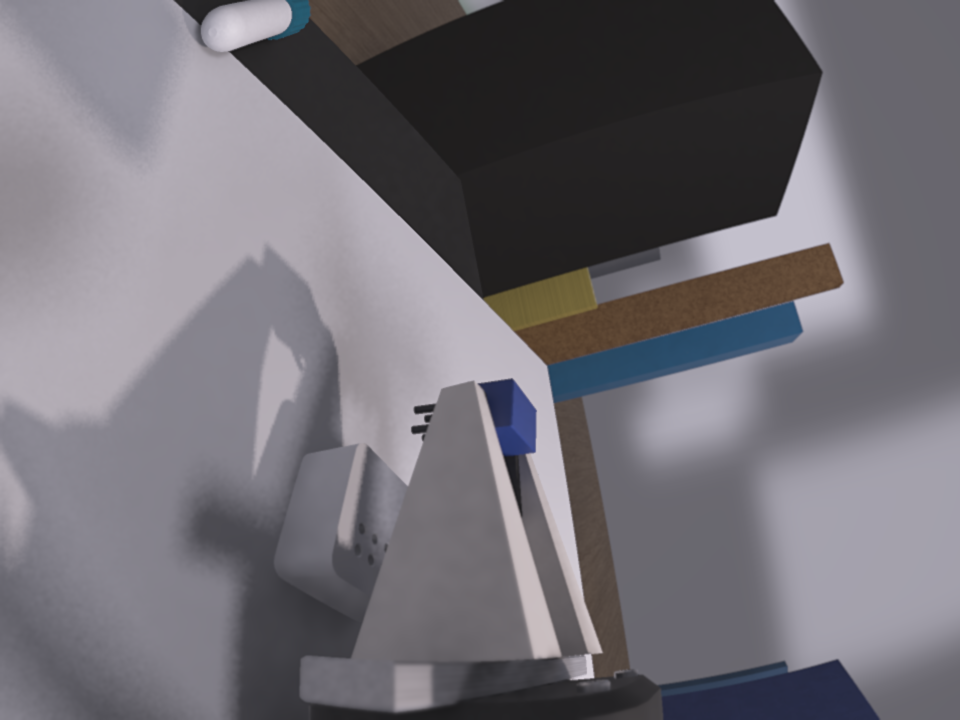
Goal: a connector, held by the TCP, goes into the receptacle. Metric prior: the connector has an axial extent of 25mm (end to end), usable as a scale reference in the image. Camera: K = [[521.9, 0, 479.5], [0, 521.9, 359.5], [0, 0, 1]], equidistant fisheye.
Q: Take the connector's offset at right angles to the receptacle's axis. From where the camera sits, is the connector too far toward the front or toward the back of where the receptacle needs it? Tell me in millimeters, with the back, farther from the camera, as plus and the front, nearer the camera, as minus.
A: +16.9 mm
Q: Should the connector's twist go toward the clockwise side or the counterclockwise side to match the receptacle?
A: clockwise
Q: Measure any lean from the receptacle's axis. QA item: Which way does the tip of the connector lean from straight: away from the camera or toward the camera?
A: The tip leans 2° away from the camera.
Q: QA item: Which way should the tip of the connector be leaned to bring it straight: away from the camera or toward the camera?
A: The tip should be leaned 2° toward the camera.
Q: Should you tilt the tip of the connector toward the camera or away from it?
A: toward
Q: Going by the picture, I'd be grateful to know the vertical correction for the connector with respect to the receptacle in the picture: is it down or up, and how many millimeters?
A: Down, 25.5 mm
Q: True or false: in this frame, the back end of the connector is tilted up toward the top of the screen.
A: False
